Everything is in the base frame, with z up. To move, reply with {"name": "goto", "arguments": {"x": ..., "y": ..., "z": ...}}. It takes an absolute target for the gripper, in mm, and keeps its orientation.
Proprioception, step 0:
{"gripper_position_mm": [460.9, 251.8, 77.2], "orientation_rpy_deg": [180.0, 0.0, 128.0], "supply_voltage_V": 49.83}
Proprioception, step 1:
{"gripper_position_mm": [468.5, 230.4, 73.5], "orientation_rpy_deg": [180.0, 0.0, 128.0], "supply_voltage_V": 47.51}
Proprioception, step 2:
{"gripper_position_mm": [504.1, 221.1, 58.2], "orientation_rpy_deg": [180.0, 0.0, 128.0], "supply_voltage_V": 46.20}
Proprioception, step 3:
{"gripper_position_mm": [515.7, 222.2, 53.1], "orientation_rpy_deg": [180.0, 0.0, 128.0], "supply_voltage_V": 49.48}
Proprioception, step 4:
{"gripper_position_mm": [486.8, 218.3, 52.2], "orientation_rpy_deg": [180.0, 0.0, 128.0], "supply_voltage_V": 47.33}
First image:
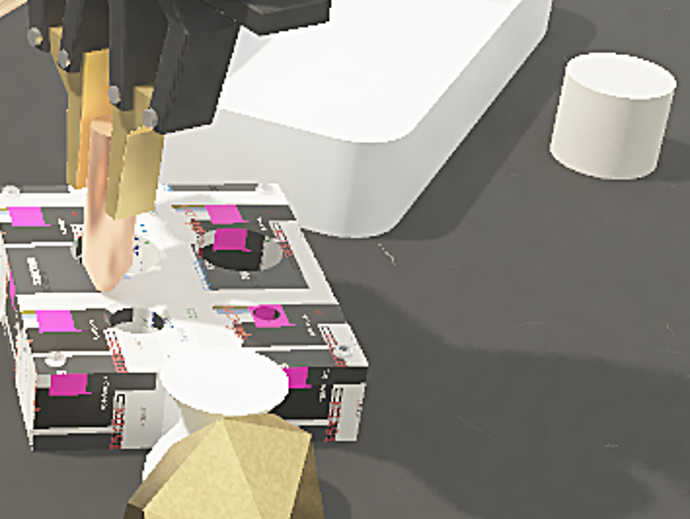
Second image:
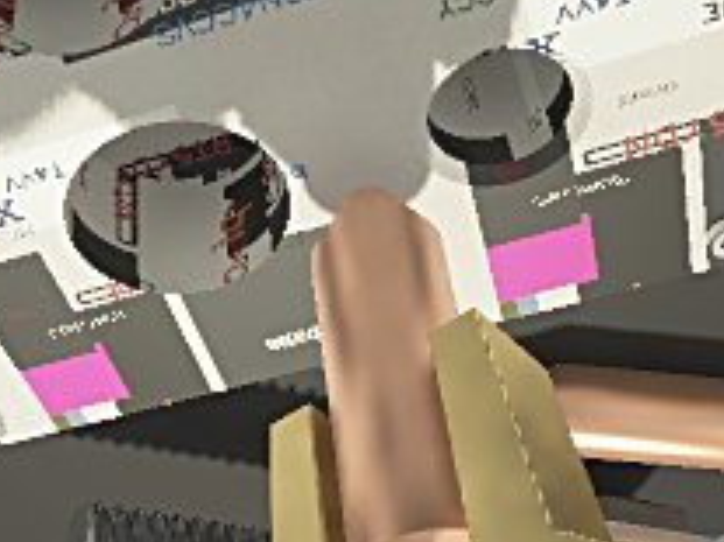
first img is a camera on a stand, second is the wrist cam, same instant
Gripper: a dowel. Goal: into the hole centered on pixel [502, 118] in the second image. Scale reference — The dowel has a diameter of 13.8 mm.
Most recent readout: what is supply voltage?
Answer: 47.33 V
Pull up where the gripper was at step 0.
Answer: [460.9, 251.8, 77.2]
